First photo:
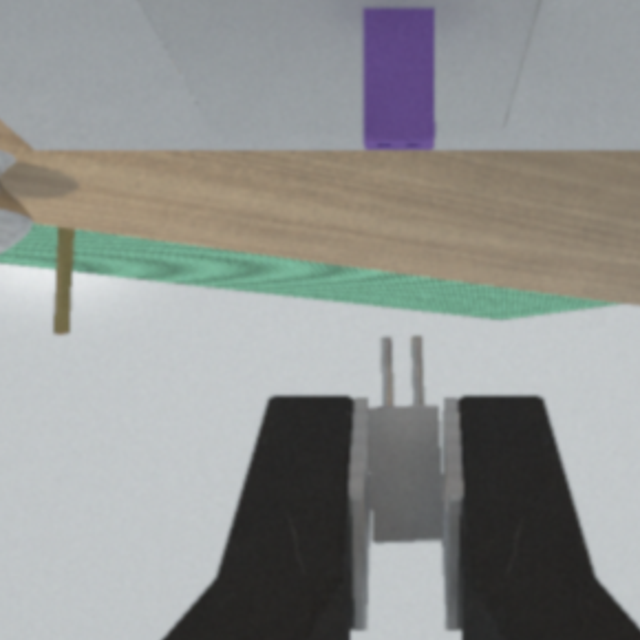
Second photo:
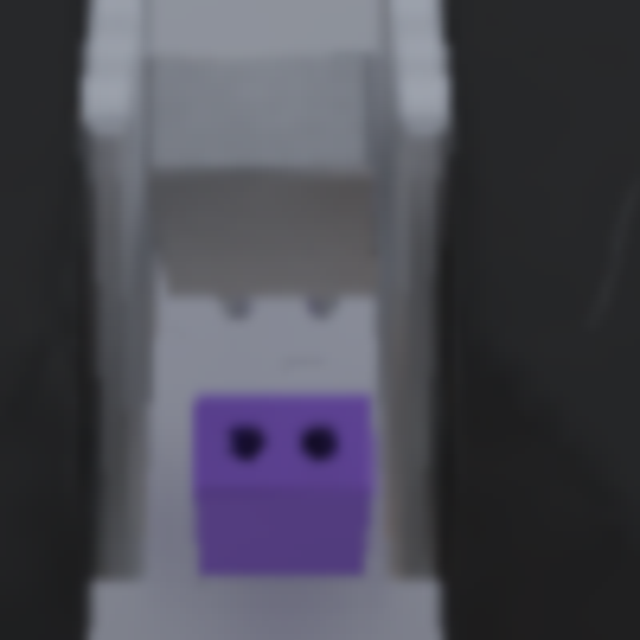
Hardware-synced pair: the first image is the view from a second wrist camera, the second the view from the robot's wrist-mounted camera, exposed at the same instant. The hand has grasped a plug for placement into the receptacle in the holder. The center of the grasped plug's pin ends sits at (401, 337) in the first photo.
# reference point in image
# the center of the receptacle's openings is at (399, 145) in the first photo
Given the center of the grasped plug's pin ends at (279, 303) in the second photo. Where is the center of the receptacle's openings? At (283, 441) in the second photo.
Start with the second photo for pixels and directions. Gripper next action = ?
Tilt the plug's rear end 2° right, pivoting on its leading end. Shift the plug 0.07 cm away from the camera. Then slide it straight in.
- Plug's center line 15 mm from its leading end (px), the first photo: (405, 468)
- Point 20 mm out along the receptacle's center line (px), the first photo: (398, 311)
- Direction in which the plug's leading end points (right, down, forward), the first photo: [-0.04, -0.98, 0.20]
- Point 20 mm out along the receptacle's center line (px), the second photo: (285, 310)
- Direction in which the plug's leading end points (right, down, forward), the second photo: [0.04, 0.30, 0.95]
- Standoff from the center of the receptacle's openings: 2.31 cm
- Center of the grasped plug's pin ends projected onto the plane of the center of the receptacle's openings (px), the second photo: (277, 456)
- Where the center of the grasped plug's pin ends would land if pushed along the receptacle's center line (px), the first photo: (401, 144)
